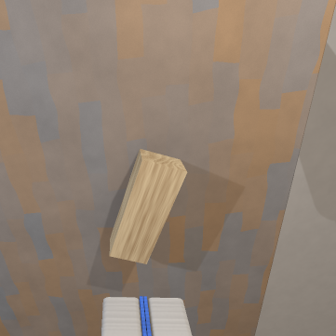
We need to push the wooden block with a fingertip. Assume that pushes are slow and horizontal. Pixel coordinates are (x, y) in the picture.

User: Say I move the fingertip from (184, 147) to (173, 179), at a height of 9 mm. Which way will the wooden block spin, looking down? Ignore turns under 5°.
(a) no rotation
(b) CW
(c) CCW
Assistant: b
